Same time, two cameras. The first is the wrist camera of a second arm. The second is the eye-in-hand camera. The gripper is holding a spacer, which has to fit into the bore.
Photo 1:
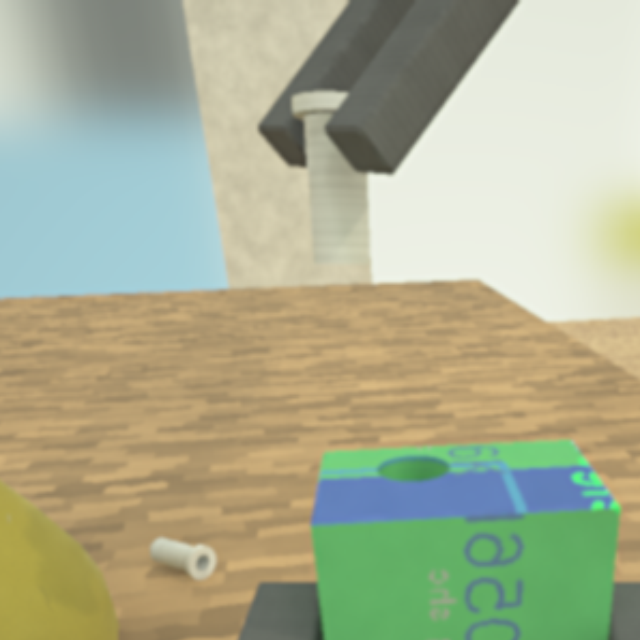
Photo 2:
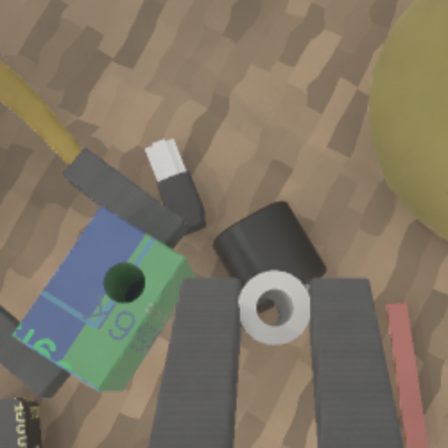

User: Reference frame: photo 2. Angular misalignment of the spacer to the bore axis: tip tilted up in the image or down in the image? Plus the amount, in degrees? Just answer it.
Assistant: up, 5°
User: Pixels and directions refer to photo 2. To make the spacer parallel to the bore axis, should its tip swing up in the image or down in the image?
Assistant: down
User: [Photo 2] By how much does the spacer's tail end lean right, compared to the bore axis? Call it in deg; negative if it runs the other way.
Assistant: 4
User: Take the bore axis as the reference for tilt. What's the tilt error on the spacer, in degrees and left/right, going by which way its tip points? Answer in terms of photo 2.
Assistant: 4° left
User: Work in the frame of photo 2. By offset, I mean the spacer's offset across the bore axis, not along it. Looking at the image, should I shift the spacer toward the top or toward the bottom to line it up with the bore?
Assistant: Shift it toward the top of the image.
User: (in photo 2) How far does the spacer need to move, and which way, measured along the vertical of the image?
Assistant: 9.7 mm toward the top
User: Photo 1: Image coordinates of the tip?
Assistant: (342, 263)
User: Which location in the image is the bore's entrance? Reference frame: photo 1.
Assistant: (413, 468)
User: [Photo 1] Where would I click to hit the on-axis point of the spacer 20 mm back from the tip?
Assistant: (334, 114)
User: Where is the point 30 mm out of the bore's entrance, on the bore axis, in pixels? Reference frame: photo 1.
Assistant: (401, 218)
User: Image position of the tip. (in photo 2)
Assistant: (263, 312)
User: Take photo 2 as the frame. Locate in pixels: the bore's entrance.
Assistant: (124, 282)
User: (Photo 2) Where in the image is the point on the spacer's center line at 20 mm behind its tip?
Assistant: (273, 308)
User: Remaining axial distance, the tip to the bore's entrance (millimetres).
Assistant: 22.1 mm
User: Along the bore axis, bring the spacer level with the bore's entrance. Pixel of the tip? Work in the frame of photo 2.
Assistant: (261, 324)
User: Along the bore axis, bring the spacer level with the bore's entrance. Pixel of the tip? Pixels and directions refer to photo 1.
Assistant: (354, 403)
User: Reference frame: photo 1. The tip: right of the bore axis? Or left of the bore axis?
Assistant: left
